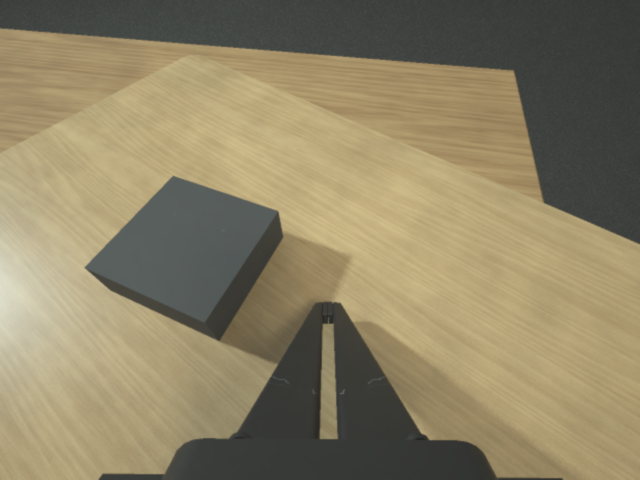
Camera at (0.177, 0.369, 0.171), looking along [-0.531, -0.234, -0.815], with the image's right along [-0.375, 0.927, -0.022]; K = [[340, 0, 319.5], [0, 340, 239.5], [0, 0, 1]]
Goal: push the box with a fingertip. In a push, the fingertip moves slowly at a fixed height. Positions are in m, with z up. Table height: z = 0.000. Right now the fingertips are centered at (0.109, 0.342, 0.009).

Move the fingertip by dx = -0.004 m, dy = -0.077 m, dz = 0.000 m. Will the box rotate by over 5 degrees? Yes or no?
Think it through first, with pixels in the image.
The push goes from (327, 306) to (204, 255).
In the image, it goes mostly left.
The center of mass is at (194, 250). Projected to the push's height, it's at (196, 254).
The push's line passes through the center of mass.
Pushing left, through the center of mass, slides it with almost no turn.
Answer: No

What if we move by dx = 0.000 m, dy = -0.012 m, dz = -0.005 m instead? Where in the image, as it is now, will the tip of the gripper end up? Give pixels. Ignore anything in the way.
(307, 302)

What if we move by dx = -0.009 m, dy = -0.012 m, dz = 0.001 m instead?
(313, 283)
